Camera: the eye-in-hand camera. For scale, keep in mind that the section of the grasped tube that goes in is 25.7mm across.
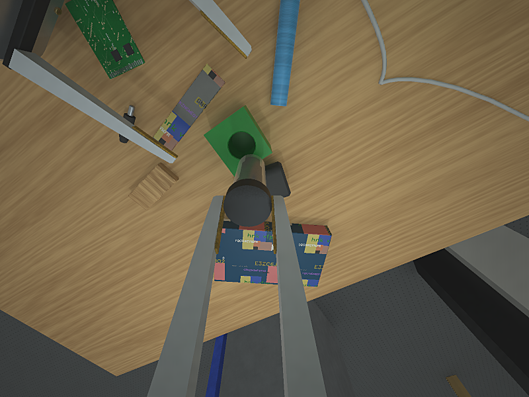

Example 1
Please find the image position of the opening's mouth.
[241, 146]

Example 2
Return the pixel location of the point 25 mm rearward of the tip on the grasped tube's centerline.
[250, 177]

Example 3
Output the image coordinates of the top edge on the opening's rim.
[241, 131]

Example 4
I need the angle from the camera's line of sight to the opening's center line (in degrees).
13

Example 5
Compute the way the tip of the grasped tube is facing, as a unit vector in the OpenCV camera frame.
[0.00, -0.46, 0.89]

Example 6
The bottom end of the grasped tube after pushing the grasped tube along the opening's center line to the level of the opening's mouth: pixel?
[252, 162]

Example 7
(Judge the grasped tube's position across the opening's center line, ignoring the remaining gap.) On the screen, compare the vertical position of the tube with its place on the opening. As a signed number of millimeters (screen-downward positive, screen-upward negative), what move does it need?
-16.5 mm

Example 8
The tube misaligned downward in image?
Yes

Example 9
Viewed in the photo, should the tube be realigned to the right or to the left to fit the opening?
Left

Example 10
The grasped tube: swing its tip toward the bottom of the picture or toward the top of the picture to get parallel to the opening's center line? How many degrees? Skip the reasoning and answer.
2° down
